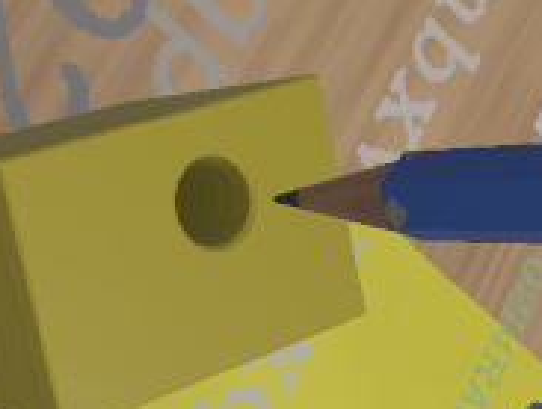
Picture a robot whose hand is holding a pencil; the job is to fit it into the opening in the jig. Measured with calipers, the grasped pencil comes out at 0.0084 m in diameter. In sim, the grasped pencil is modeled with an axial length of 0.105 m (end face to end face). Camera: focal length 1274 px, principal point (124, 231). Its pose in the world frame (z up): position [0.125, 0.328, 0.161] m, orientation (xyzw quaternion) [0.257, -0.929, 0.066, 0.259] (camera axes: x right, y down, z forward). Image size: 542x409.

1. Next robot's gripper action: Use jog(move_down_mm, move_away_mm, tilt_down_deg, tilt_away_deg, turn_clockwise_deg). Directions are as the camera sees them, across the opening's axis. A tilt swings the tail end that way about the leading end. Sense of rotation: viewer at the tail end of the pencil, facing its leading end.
jog(0.1, 0.0, 0, 0, 0)

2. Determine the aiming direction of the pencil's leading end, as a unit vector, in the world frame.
[0.00, 0.00, -1.00]

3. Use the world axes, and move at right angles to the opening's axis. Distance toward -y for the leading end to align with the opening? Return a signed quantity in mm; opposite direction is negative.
-0.1

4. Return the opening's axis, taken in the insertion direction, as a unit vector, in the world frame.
[0.00, 0.00, -1.00]

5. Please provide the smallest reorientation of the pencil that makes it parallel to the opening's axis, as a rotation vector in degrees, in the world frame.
[0, 0, 0]

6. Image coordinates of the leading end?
(277, 199)

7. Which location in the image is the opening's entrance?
(215, 201)

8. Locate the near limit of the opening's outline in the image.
(177, 201)

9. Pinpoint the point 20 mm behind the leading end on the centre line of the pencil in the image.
(413, 196)

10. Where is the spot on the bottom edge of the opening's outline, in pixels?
(216, 246)

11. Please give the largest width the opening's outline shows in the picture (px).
91

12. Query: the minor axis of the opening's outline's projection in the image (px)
74

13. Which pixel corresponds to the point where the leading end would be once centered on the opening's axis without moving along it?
(277, 200)

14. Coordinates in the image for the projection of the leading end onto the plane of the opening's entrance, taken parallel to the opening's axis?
(215, 200)
